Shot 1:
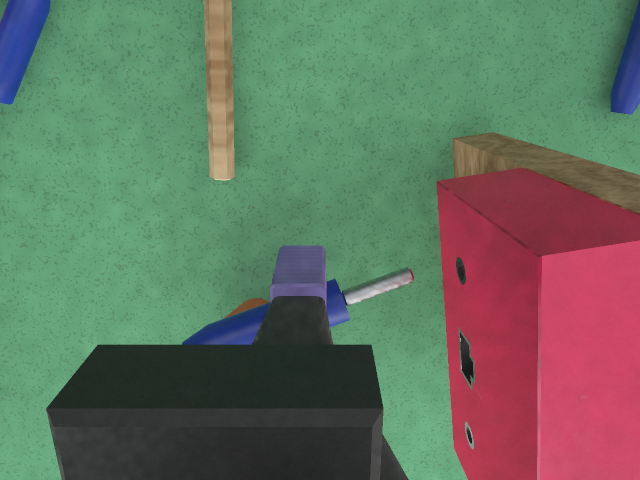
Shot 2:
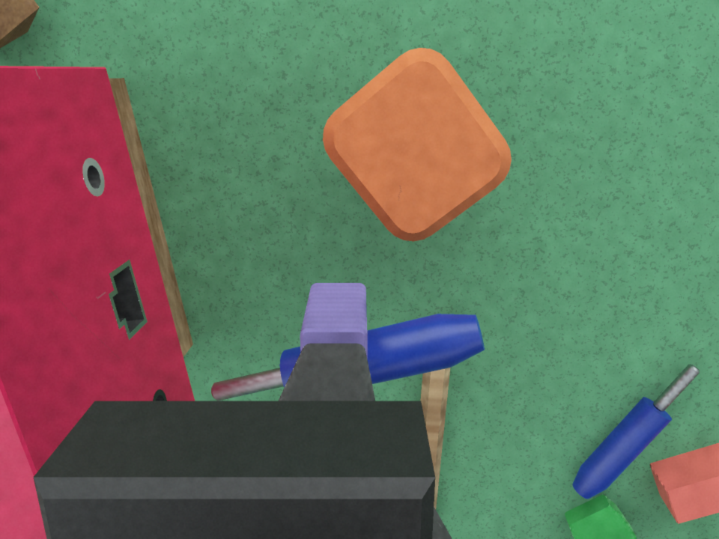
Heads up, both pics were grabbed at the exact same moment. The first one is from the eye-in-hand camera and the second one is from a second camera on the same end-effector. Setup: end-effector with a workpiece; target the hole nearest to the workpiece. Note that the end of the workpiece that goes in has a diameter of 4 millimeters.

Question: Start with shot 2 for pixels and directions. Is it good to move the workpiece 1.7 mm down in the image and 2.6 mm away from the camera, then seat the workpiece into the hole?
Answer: Not yet. That move goes the wrong way. Swing the workpiece's rear end 6 degrees down in the image and 9 degrees away from the camera, pivoting on its tip. Move the workpiece 1.7 mm down in the image and 2.6 mm toward the camera. Then guide it straight in.

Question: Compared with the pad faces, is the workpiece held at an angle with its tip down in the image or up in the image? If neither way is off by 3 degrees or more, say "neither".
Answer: Down
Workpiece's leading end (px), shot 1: (411, 273)
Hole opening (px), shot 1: (460, 270)
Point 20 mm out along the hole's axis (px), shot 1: (378, 283)
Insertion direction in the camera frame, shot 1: [0.99, -0.15, 0.01]
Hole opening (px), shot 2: (159, 405)
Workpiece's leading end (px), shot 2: (214, 392)
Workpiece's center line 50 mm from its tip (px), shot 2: (441, 341)
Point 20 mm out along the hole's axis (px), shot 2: (251, 396)
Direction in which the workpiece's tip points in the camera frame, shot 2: [-0.94, 0.24, 0.23]
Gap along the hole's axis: 11.1 mm
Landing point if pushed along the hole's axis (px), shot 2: (165, 396)
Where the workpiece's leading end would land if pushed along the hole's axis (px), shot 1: (456, 266)

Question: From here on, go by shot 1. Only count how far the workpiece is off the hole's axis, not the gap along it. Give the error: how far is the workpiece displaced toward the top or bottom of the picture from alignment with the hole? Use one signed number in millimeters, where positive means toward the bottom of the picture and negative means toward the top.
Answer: -1.1 mm
